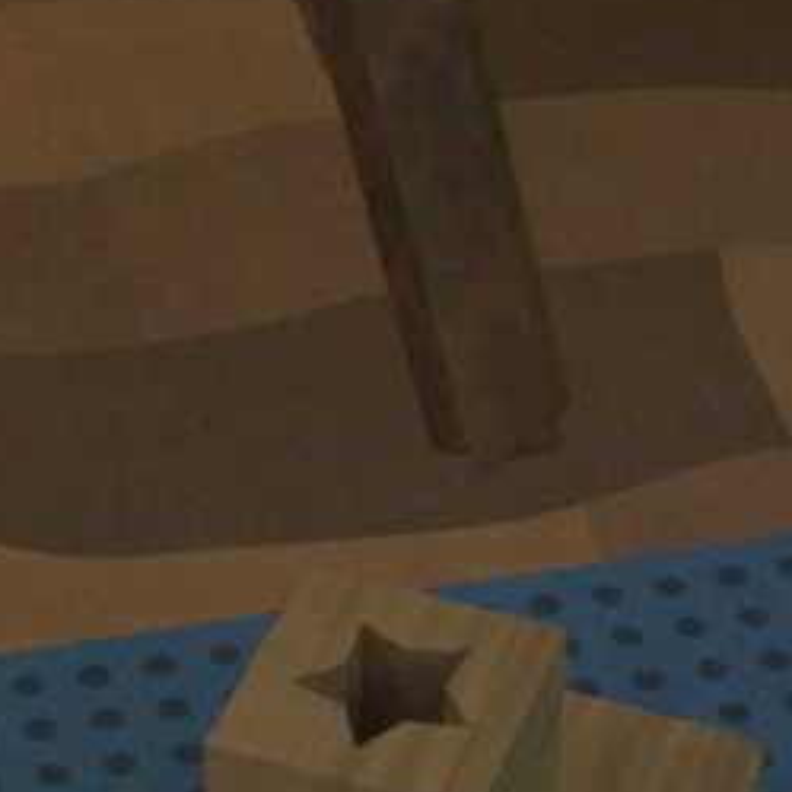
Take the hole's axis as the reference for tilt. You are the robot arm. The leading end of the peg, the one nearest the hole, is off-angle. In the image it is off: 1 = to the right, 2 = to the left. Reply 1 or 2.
1

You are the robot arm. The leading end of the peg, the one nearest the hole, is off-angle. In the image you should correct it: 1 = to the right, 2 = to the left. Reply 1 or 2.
2

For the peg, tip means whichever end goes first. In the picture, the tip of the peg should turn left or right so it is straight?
left

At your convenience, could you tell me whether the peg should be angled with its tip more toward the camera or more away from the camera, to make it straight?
Away

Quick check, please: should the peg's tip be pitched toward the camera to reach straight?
No

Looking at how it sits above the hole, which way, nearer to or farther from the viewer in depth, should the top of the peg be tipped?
Toward the viewer

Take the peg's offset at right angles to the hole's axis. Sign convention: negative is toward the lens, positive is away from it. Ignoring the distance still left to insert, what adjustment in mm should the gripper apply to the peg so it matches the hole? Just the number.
-27.0

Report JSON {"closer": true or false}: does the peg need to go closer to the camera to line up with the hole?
{"closer": true}

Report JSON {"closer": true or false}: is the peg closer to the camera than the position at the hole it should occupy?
{"closer": false}

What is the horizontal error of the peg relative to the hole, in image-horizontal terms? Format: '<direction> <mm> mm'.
right 10.4 mm

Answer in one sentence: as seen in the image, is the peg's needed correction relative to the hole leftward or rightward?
Its needed correction is leftward.

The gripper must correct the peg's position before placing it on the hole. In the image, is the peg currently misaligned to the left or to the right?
To the right

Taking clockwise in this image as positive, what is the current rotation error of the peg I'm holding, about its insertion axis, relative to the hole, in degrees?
+5°
